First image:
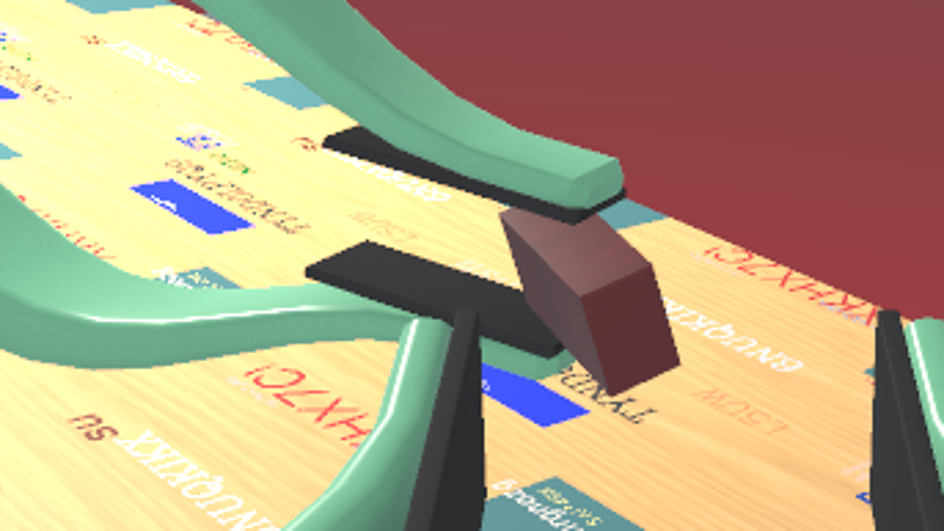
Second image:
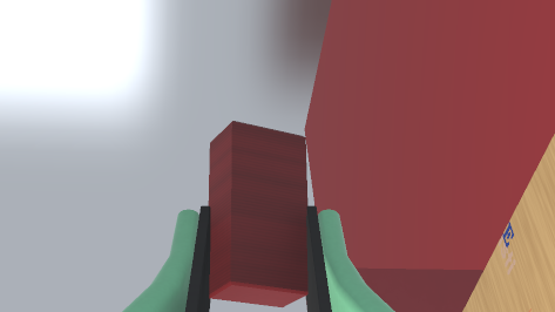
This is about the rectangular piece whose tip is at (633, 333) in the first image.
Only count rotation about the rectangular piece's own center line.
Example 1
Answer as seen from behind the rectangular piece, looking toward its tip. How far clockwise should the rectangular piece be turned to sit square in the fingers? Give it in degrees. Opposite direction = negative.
-26.4
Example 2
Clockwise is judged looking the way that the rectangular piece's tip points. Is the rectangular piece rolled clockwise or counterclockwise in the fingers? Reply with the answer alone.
Clockwise
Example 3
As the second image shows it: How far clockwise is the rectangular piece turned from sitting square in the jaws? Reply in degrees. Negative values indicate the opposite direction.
+26.4
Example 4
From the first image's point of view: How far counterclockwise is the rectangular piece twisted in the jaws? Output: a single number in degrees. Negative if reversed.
+26.4
